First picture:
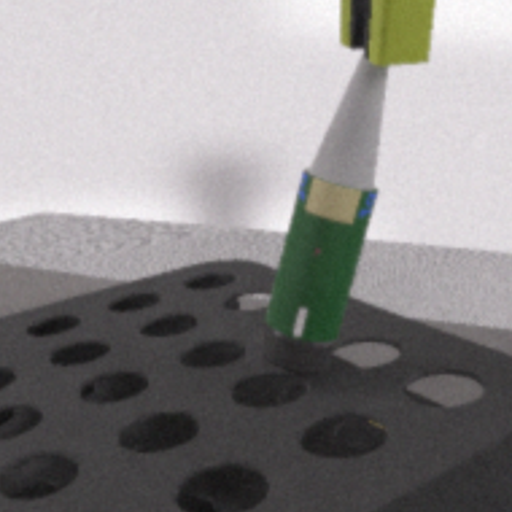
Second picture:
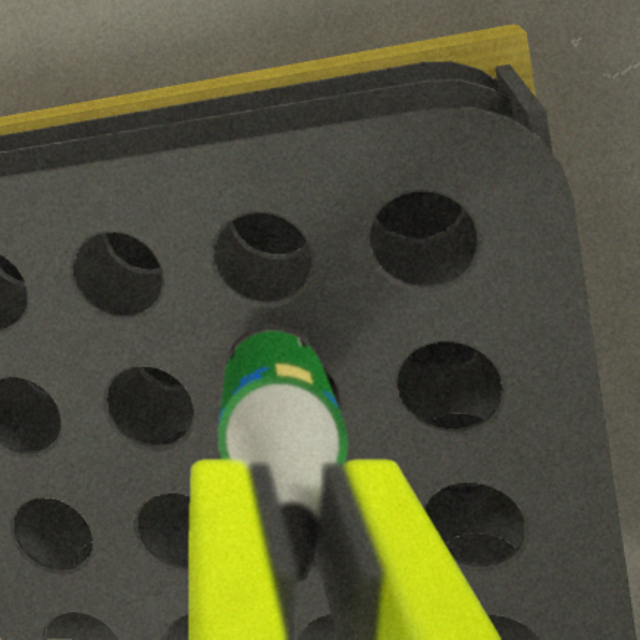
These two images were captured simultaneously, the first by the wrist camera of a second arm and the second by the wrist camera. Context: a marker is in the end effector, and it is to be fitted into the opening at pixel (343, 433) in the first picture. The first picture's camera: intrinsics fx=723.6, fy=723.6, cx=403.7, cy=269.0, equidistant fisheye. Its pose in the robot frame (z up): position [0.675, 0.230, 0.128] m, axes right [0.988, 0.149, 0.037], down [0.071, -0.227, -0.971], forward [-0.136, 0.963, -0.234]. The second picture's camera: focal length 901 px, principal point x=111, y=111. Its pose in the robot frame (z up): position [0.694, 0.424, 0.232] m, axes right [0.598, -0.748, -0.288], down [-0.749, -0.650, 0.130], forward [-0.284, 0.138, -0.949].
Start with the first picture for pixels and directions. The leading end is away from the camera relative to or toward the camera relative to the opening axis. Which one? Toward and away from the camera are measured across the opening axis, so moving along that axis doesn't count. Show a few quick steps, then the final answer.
The first picture: leading end at x=293, y=358, opening at x=343, y=433
The second picture: leading end at x=273, y=371, opening at x=449, y=388
Let g be the gap along the axis, d the offset away from the first picture's camera, and s the offset to the right in the first picture
s ≈ -9.5 mm
In the first picture it looks 19.5 mm out along the axis: 0.86 g + 0.51 d + 0.02 s = 19.5
In the second picture it looks -31.4 mm across the axis (right is positive): -0.85 d + 0.53 s = -31.4
Solving: g = 4.5 mm, d = 31.0 mm
Final answer: Away
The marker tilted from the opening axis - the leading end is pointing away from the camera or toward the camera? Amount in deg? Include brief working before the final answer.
If it were straight, the marker would be seen about 66° from end-on
It's seen about 67° from end-on
Its rear end leans 67 - 66 = 1° away from the camera, so its leading end points toward the camera
Final answer: Toward, 1 degree
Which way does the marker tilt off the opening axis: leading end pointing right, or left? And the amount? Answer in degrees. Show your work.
Leading end at x=293, y=358
50 mm back along its center line: x=345, y=163
If it were straight, that would be at x=274, y=157
The difference has a component of 71.2 px right
At about 4.36 px/mm, that's 71.2 / 4.36 = 16.3 mm
Its rear end leans asin(16.3 / 50) = 19° that way, so its leading end points left
Final answer: Left, 19 degrees
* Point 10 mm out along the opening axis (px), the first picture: x=339, y=391
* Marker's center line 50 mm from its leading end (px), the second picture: x=283, y=448
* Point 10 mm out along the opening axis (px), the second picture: x=454, y=418
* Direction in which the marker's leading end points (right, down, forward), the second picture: [0.15, 0.07, 0.99]
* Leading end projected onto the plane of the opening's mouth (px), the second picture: x=275, y=359
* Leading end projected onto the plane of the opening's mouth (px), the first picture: x=295, y=374
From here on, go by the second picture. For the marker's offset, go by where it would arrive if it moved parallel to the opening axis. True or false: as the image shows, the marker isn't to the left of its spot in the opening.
False
